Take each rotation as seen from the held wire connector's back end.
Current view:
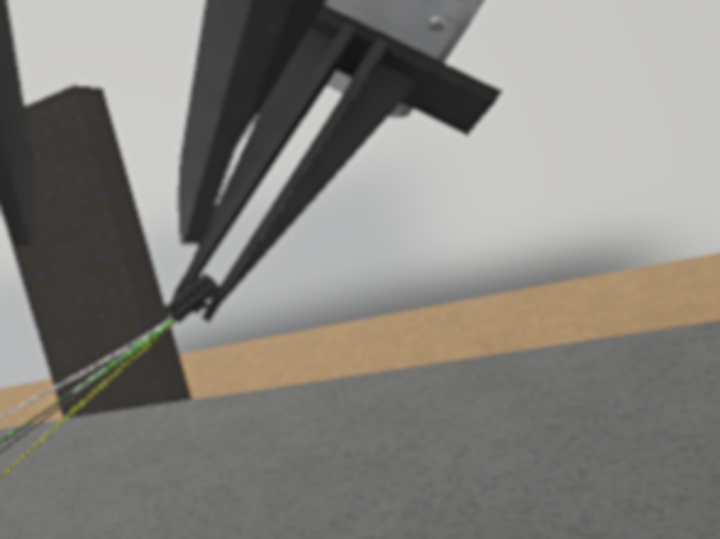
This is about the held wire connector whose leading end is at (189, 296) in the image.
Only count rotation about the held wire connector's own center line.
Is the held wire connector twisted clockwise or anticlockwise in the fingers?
Anticlockwise
